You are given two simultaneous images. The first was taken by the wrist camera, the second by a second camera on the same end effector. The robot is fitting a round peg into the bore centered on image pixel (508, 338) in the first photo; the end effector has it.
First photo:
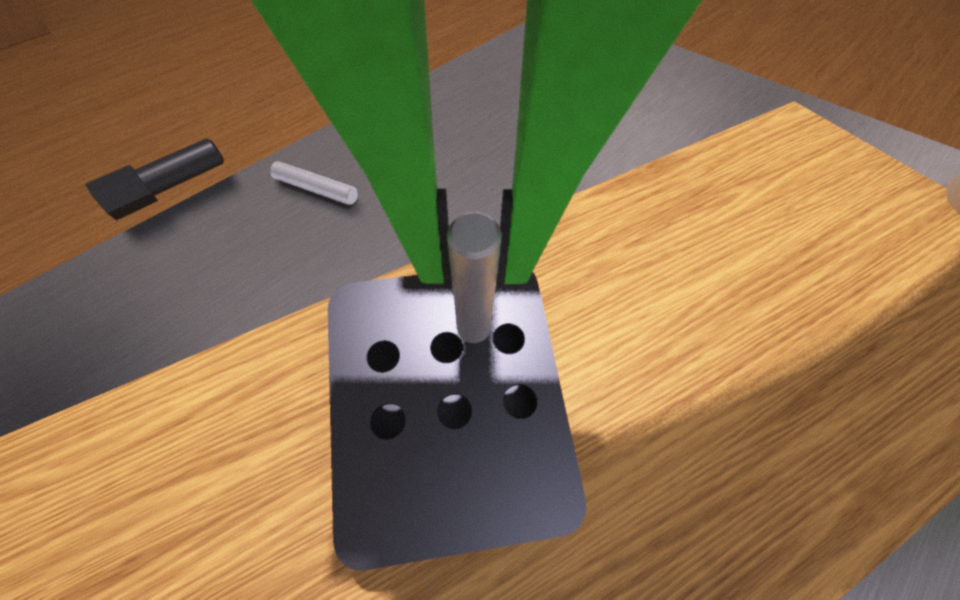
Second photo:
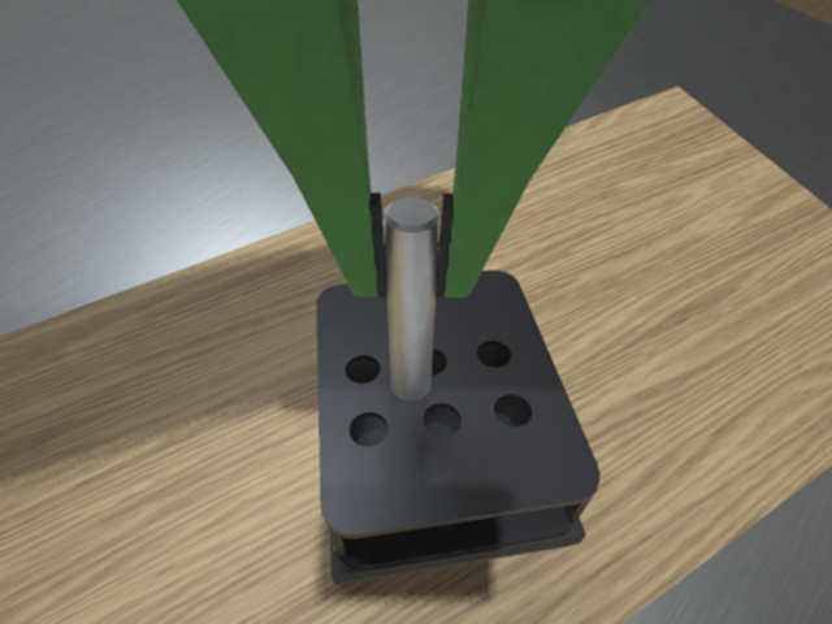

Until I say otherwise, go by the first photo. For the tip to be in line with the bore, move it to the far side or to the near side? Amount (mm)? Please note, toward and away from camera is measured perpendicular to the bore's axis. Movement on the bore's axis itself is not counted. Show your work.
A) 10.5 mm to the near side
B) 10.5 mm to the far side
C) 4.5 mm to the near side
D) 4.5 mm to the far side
The first photo: tip at (473, 327), bore at (508, 338)
The second photo: tip at (410, 385), bore at (368, 428)
Let g be the gap along the axis, d the offset away from the first photo's camera, and s the offset to the right in the first photo
s ≈ -13.9 mm
In the first photo it looks 0.7 mm out along the axis: 0.3 g + 0.95 d + 0.12 s = 0.7
In the second photo it looks 11.2 mm out along the axis: 0.5 g - 0.83 d + 0.26 s = 11.2
Solving: g = 22.2 mm, d = -4.5 mm
Answer: D
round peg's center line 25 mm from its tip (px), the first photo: (473, 301)
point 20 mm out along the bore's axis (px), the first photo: (512, 322)
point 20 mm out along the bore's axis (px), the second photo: (364, 396)
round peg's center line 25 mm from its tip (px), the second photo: (411, 334)
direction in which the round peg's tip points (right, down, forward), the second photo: [-0.01, 0.68, 0.73]
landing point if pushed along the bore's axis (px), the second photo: (410, 422)
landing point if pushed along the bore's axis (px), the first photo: (473, 344)
